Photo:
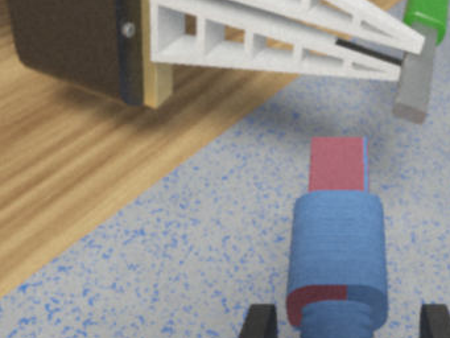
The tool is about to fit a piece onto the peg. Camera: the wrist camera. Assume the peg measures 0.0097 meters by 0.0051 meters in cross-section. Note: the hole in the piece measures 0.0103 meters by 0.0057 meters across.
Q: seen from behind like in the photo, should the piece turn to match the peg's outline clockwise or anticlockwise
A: clockwise
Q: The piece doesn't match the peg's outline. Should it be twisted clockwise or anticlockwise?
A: clockwise
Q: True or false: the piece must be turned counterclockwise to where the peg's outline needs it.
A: False
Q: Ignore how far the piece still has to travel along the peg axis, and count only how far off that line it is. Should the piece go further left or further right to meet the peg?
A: right
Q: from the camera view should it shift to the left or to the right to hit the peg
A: to the right
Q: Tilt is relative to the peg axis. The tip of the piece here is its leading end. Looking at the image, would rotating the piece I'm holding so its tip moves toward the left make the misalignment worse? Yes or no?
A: Yes
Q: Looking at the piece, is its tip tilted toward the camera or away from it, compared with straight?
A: toward
